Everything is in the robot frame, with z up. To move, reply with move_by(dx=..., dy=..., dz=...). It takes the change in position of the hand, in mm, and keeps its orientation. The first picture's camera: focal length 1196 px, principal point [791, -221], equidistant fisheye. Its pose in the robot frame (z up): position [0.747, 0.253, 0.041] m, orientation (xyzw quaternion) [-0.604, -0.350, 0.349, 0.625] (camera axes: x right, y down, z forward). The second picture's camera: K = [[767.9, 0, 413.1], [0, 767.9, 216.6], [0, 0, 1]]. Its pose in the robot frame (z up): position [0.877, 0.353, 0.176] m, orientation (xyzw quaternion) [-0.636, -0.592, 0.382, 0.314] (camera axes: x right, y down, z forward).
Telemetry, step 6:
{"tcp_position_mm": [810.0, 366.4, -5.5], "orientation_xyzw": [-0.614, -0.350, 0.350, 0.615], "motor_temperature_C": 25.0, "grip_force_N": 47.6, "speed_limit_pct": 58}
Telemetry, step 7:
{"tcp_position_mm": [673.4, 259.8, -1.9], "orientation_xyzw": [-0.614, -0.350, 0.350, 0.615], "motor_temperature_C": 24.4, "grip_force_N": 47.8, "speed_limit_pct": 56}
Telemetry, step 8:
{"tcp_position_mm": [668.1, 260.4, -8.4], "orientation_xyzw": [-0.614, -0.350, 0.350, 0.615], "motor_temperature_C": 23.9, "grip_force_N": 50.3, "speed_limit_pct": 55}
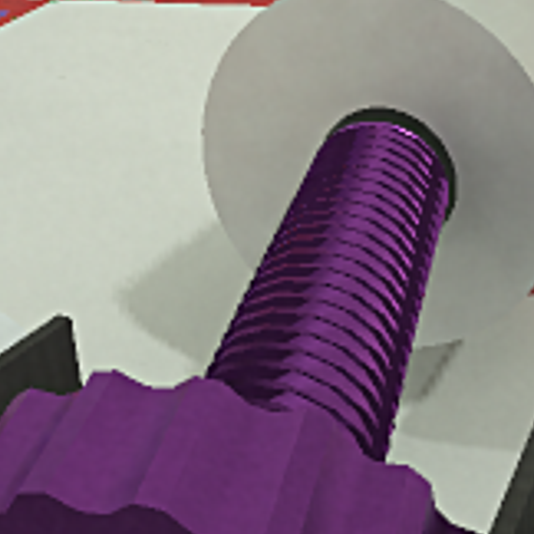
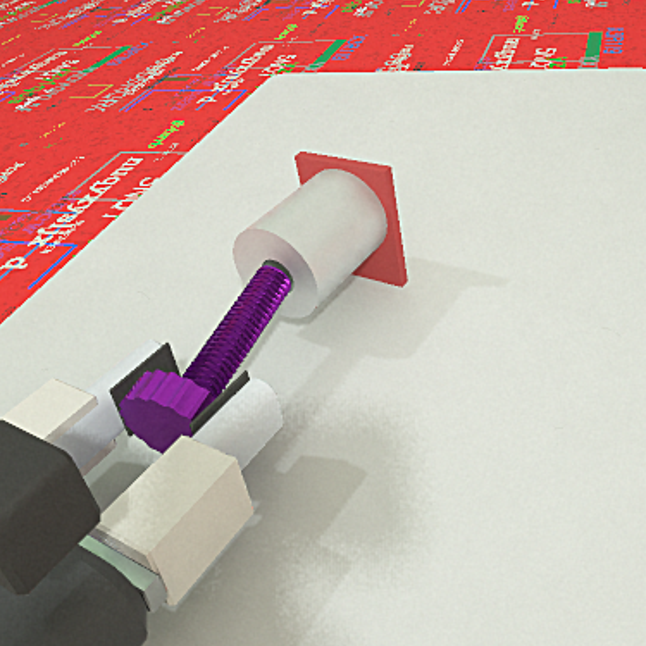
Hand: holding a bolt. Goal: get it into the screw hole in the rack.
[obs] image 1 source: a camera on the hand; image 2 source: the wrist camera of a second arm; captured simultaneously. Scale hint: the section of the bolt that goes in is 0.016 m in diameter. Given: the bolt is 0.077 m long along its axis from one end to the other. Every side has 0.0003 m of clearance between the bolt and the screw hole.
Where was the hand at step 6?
[810.0, 366.4, -5.5]
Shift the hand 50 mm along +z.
move_by(dx=0.0, dy=0.0, dz=50.0)
